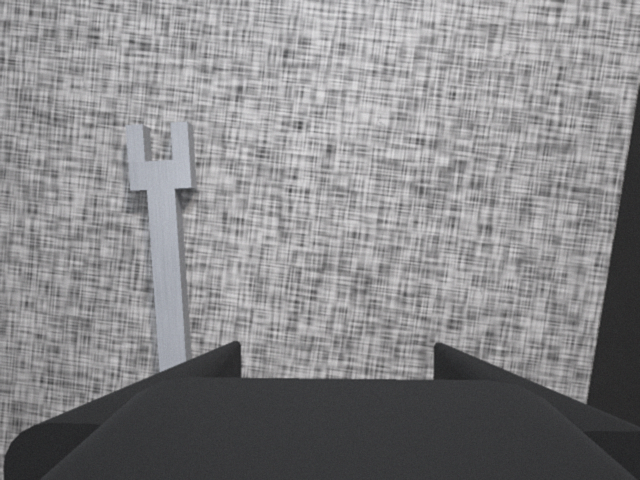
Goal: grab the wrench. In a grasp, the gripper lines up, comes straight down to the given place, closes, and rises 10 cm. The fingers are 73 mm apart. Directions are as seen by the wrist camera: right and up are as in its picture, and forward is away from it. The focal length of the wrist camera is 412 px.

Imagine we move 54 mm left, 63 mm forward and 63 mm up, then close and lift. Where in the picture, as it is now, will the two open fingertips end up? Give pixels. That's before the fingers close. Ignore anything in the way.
(162, 208) and (298, 207)

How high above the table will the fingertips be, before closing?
3 mm

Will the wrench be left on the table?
Yes.
